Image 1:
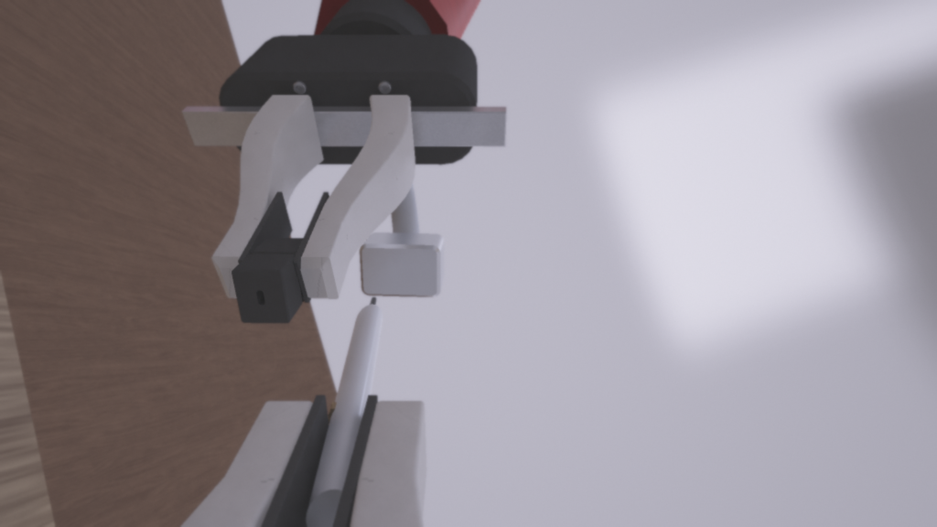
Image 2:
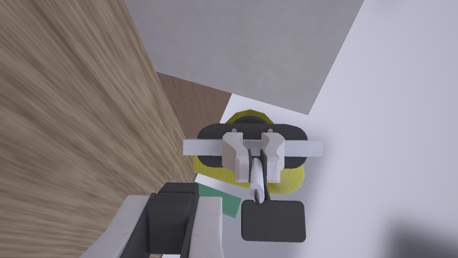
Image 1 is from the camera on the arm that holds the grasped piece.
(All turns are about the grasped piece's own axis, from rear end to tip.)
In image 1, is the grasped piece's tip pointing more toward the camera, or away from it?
away
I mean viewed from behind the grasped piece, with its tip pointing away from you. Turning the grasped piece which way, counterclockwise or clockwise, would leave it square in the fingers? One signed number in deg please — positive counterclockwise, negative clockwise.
21.1
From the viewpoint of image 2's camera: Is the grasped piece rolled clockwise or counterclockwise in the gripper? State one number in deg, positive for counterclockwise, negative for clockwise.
21.1
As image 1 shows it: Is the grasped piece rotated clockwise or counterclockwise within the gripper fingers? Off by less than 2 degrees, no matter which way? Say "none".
clockwise
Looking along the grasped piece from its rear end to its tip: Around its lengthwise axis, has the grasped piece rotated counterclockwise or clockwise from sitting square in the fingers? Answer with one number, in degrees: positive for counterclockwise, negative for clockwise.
-21.1
